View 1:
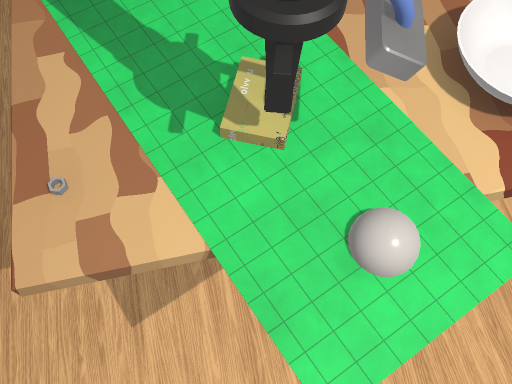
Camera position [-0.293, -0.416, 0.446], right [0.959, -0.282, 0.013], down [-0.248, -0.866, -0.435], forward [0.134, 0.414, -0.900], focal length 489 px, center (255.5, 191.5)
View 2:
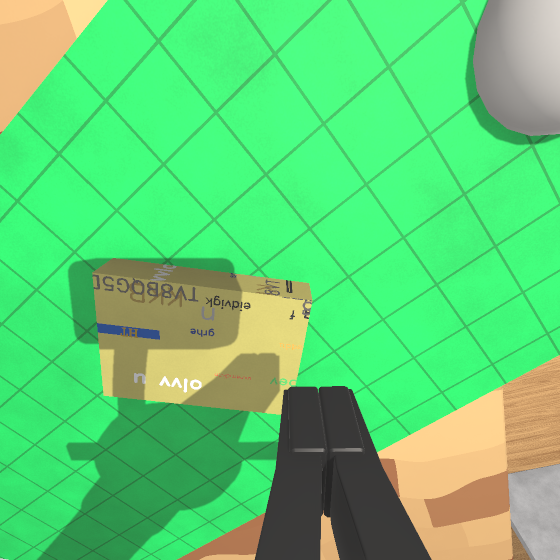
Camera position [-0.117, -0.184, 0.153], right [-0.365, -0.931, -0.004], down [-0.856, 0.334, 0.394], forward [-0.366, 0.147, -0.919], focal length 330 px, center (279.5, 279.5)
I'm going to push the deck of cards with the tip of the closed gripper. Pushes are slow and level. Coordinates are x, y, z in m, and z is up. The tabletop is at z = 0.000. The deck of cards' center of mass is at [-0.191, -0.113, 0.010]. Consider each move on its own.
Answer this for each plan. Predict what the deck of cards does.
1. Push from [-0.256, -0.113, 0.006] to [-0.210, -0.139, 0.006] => It slides, and turns counterclockwise by about 35° (seen from above).
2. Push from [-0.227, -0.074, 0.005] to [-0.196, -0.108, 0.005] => It slides along with almost no turn.
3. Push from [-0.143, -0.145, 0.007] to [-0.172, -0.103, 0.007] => It slides, and turns counterclockwise by about 25° (seen from above).
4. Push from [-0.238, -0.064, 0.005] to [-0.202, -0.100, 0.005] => It slides along with almost no turn.
